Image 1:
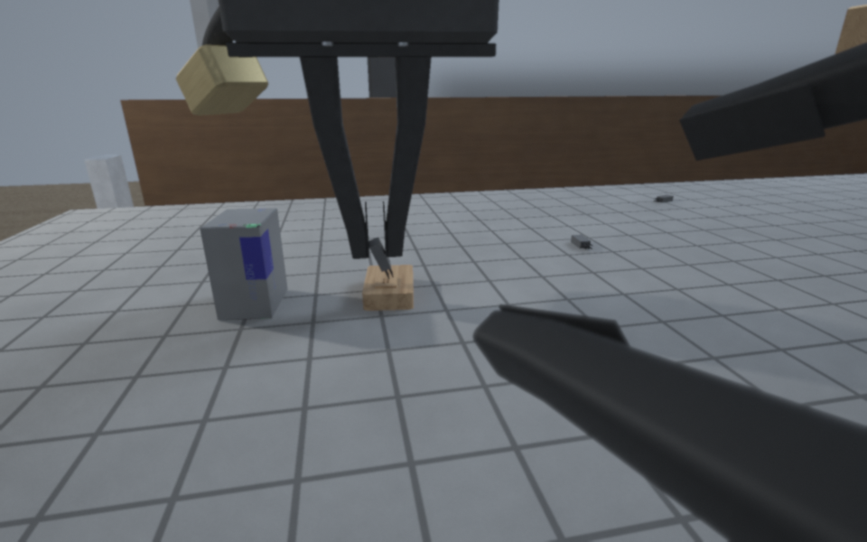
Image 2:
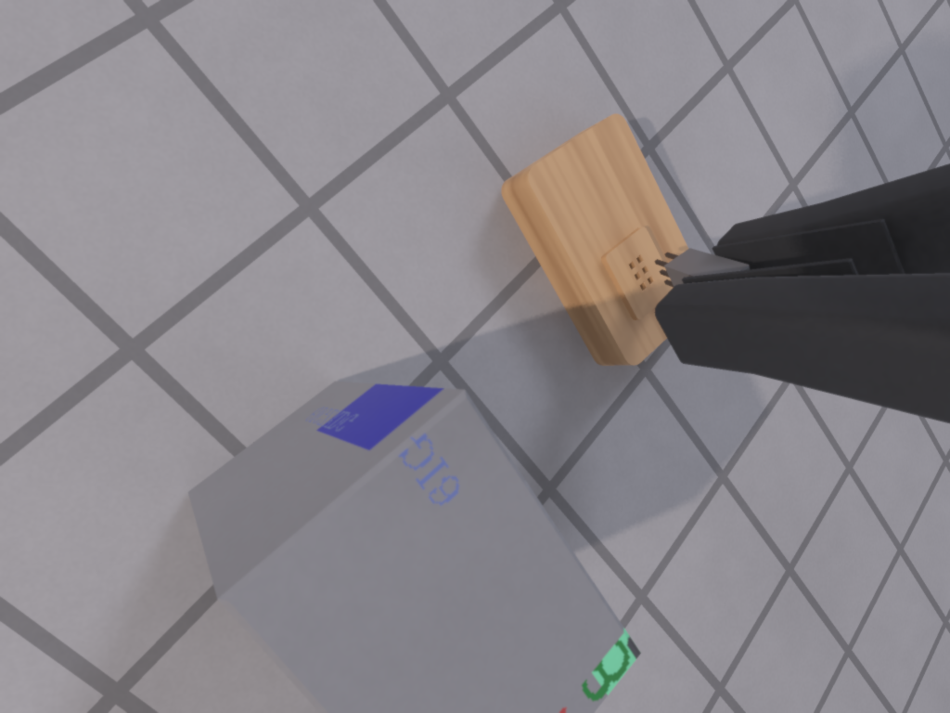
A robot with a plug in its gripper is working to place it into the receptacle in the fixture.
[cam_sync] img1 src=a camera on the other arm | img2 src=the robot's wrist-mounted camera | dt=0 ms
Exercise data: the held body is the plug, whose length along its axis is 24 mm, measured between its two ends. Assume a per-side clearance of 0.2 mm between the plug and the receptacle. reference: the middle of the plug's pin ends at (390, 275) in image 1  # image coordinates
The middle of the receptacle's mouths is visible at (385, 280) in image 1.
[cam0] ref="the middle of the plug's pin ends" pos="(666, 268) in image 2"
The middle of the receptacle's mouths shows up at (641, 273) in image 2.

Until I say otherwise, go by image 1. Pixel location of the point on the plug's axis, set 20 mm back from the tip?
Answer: (376, 248)
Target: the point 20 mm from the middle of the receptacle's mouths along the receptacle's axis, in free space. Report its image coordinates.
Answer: (384, 248)
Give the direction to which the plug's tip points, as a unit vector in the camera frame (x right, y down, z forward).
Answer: [0.35, 0.79, 0.51]
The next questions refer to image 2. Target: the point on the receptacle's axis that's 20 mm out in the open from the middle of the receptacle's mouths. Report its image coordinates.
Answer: (720, 257)
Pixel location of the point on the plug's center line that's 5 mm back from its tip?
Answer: (679, 273)
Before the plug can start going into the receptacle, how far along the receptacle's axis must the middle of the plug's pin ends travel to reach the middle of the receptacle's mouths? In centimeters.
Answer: 0.36 cm
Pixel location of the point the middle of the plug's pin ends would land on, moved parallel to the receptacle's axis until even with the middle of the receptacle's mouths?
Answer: (653, 270)
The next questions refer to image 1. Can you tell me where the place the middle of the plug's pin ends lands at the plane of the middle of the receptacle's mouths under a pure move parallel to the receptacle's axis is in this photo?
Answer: (391, 281)
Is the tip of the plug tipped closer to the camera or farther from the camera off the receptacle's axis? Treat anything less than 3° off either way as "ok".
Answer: Farther
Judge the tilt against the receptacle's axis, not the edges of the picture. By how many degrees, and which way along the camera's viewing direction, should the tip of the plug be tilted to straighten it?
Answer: 9° toward the camera
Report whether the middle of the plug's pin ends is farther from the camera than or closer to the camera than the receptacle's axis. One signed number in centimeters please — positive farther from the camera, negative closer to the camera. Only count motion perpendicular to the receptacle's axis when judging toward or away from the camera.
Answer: -0.15
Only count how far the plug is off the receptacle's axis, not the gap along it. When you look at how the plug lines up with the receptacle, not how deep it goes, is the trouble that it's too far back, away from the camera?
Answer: No
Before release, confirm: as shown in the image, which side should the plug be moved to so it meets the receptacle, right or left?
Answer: Left
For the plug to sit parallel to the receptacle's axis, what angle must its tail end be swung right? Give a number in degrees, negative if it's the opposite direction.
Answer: 21
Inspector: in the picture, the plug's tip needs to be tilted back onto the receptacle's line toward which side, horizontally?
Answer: Left
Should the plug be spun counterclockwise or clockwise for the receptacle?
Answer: Clockwise
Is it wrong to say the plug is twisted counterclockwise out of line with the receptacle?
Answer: No
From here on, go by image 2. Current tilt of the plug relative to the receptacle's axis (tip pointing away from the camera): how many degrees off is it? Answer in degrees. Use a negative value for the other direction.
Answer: 16
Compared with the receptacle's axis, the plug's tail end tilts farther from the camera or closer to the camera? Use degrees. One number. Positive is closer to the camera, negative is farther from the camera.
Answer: 16
